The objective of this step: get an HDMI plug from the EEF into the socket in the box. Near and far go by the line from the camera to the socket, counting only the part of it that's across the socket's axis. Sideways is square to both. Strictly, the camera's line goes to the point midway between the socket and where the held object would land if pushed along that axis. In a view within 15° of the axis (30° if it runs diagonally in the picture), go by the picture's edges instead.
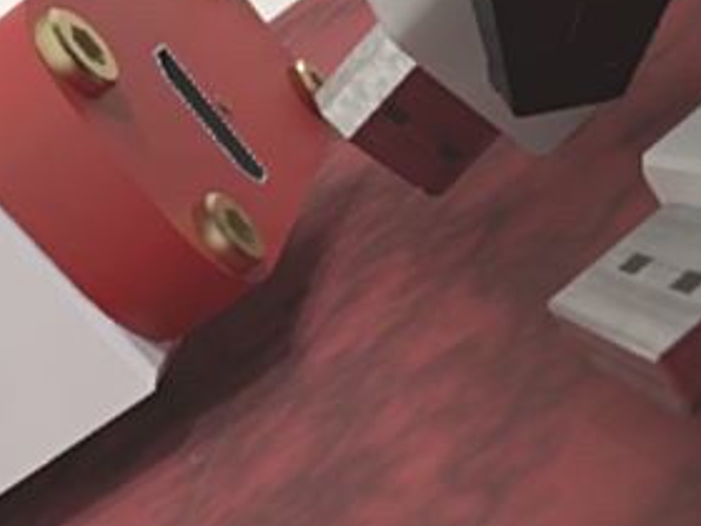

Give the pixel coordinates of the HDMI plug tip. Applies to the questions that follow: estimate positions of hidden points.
x=381, y=155
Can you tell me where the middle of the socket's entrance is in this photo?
x=210, y=118
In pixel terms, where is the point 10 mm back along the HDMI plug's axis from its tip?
x=462, y=68
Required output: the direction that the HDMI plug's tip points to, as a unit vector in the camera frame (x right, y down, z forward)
[-0.71, 0.63, 0.32]
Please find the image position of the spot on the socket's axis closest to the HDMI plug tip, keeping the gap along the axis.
x=335, y=27
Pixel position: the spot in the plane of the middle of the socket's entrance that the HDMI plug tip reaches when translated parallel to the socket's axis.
x=245, y=249
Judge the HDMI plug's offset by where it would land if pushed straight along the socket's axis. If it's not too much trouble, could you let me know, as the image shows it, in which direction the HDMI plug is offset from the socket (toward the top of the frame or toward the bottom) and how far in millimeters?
Toward the bottom of the frame, 10.9 mm
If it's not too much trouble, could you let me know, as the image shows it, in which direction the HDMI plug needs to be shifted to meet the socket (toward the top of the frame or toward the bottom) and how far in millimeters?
Toward the top of the frame, 10.9 mm
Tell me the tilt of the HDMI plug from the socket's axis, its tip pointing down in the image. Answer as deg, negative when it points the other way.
12
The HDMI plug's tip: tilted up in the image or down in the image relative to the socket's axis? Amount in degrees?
Down, 12°
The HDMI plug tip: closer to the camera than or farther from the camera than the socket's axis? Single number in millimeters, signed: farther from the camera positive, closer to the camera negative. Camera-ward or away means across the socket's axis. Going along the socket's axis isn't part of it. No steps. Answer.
-13.3
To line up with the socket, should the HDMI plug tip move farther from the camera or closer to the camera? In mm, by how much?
Farther, 13.3 mm
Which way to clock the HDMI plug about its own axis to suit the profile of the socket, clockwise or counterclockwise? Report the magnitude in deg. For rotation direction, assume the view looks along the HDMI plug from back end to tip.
Clockwise, 27°
